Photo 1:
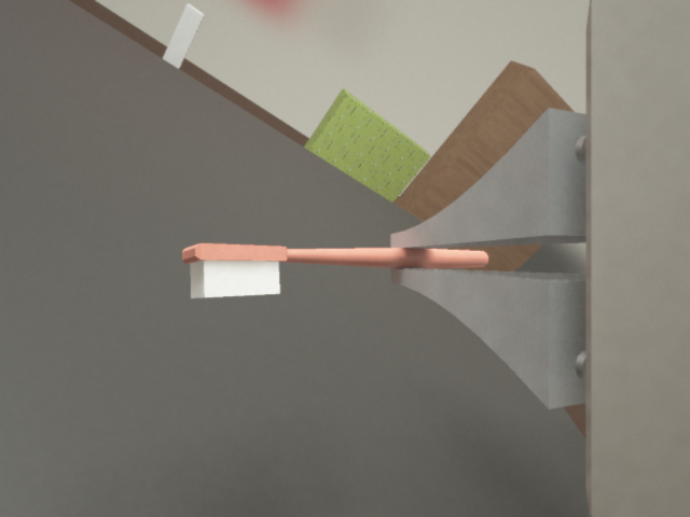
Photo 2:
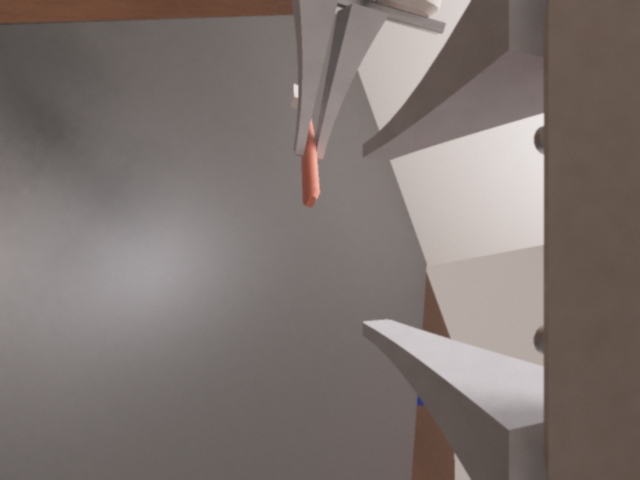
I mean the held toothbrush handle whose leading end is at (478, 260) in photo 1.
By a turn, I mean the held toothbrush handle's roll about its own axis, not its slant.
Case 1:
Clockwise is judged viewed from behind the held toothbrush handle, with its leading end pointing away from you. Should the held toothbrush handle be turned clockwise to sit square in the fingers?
Yes
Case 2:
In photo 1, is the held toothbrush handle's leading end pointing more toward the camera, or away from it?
Away
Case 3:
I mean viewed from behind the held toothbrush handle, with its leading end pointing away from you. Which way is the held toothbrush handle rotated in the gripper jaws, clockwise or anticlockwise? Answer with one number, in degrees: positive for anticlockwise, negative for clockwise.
6
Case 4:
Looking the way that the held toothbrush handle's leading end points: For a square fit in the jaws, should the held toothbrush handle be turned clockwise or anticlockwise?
Clockwise
